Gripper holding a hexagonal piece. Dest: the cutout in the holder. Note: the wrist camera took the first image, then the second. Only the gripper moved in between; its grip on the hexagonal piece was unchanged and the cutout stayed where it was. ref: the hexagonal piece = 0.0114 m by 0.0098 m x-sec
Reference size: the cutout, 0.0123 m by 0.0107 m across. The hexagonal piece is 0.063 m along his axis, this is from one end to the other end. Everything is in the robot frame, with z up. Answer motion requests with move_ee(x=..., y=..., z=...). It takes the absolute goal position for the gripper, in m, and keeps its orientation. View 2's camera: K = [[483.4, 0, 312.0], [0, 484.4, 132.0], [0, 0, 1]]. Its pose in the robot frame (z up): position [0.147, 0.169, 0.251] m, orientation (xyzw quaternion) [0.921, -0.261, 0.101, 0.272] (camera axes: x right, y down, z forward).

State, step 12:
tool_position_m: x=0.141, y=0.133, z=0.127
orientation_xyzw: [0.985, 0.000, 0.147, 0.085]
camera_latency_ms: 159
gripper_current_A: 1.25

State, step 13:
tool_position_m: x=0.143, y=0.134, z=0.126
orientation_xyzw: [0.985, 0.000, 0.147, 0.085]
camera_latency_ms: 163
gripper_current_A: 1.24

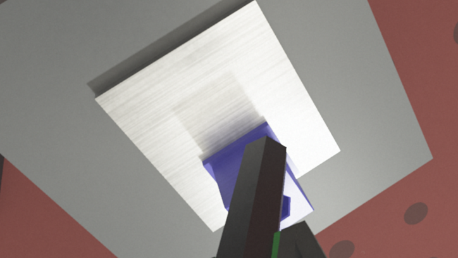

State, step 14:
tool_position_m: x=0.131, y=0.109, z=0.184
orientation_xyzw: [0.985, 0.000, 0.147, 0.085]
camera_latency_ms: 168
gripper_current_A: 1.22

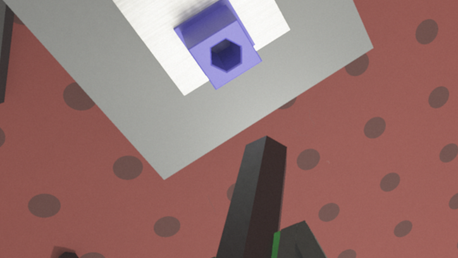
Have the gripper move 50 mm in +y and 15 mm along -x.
move_ee(x=0.116, y=0.159, z=0.184)
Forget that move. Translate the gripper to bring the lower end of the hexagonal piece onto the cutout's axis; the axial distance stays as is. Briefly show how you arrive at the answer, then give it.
Now at x=0.131, y=0.109, z=0.184
Move by x=0.003, y=0.000, z=0.000
x: 0.131 + 0.003 = 0.134
y: 0.109 + 0.000 = 0.109
z: 0.184 + 0.000 = 0.184
=> move_ee(x=0.134, y=0.109, z=0.184)
